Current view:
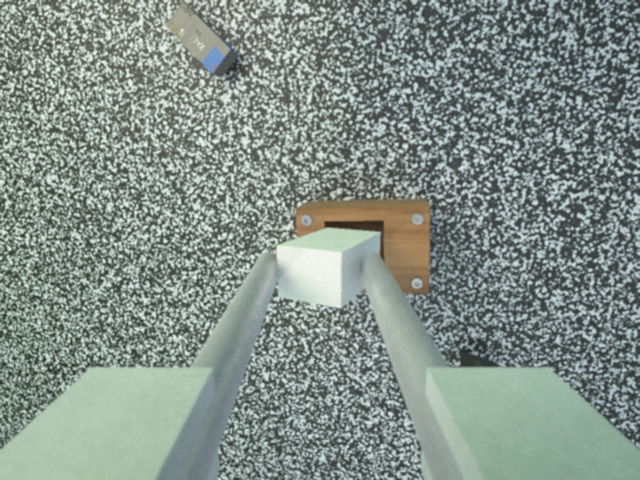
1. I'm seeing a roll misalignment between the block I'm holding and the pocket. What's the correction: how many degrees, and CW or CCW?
2° CCW
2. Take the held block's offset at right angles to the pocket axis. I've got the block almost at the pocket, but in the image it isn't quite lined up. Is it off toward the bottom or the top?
bottom
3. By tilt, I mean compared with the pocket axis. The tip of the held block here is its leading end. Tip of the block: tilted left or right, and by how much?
Right by 15°
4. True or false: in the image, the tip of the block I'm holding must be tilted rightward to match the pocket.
False
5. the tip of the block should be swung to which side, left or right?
left
